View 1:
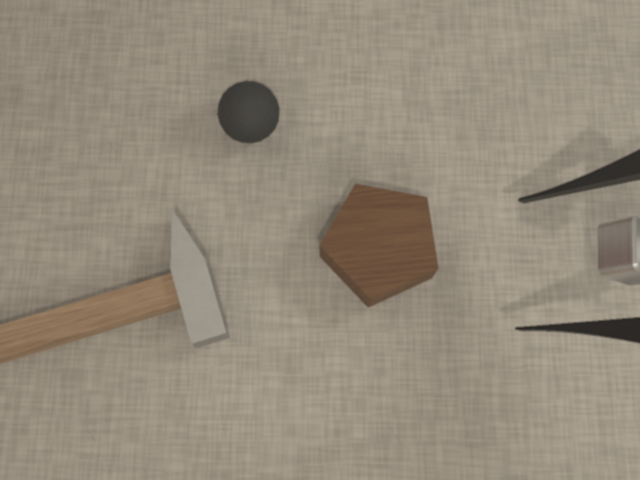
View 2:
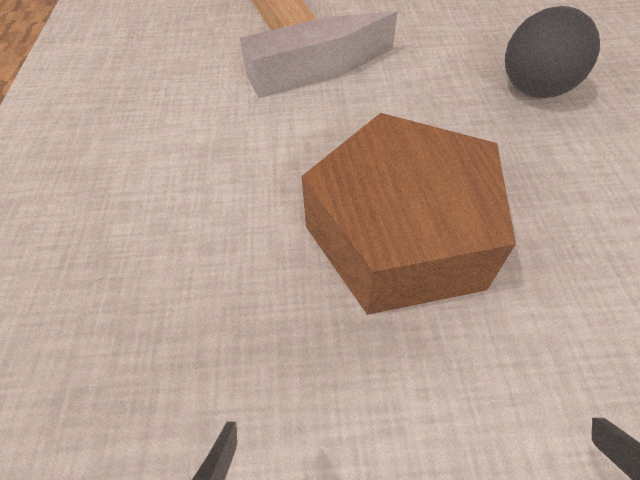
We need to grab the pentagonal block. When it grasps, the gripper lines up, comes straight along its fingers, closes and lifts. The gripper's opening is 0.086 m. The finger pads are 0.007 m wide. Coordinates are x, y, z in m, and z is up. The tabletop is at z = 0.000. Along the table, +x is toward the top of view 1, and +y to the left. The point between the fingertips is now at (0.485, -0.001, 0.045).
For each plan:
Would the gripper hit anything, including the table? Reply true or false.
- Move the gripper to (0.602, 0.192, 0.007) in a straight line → true
